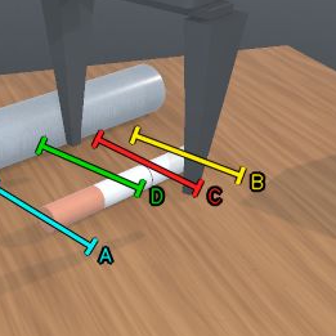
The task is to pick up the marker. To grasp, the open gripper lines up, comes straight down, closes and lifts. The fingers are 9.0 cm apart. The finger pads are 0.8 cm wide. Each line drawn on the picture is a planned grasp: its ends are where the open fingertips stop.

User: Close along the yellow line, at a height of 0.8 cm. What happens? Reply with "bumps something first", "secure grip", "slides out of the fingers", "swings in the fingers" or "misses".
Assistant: secure grip
